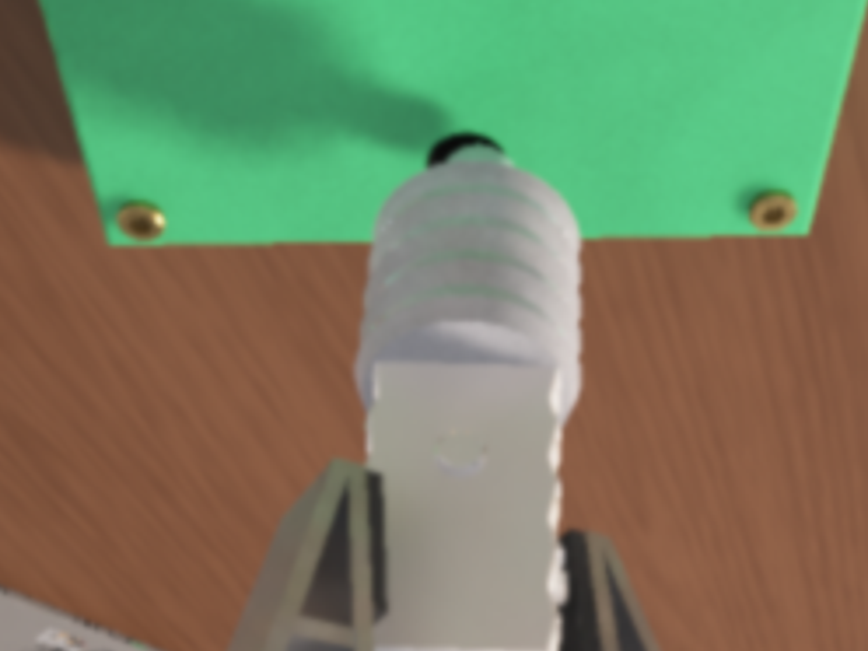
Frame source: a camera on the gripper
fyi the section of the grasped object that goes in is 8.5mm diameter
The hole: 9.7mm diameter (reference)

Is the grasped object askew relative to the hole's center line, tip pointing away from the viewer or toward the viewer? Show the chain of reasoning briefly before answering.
Tip at (479, 174)
50 mm back along its center line: (459, 507)
If it were straight, that would be at (488, 525)
The difference has a component of 17.4 px toward the viewer
At about 6.14 px/mm, that's 17.4 / 6.14 = 2.8 mm
Its tail end leans asin(2.8 / 50) = 3° that way, so its tip points away from the viewer
Answer: Away
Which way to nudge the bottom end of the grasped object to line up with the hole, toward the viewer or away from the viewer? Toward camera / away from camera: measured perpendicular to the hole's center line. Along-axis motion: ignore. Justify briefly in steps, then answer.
Tip at (479, 174), hole at (466, 164)
Gap along the axis ≈ 4.9 mm
Pushed straight in, it lands at (478, 146)
Its miss has a component of 16.9 px toward the viewer
Scale that way ≈ 6.64 px/mm
Offset = 16.9 / 6.64 = 2.5 mm
Answer: Away
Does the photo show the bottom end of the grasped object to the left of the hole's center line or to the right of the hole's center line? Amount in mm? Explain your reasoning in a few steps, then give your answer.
Tip at (479, 174), hole at (466, 164)
Gap along the axis ≈ 4.9 mm
Pushed straight in, it lands at (478, 146)
Its miss has a component of 12.9 px to the right
Scale that way ≈ 8.42 px/mm
Offset = 12.9 / 8.42 = 1.5 mm
Answer: Right, 1.5 mm
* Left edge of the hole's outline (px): (425, 165)
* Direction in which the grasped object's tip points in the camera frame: [0.06, -0.78, 0.62]
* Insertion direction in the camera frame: [0.01, -0.81, 0.58]
